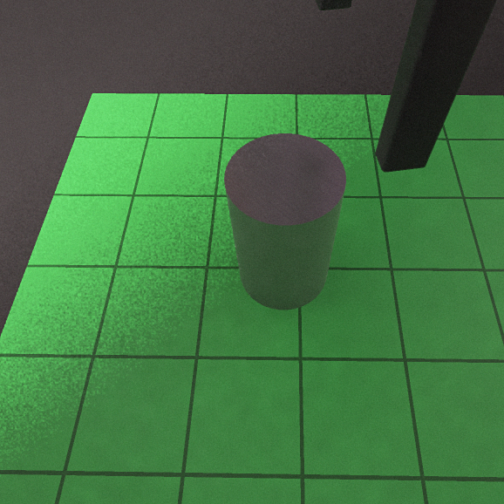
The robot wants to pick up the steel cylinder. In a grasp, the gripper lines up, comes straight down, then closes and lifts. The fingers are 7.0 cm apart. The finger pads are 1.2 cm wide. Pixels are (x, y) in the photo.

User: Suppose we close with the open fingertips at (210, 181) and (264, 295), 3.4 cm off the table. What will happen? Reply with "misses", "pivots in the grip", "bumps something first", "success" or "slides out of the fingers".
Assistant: slides out of the fingers
